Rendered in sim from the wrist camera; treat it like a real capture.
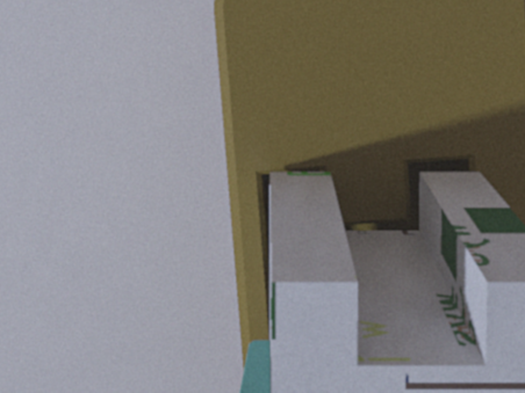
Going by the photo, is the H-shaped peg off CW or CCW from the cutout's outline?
It's off 4° CW.

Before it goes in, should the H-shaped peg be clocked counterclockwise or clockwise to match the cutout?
counterclockwise
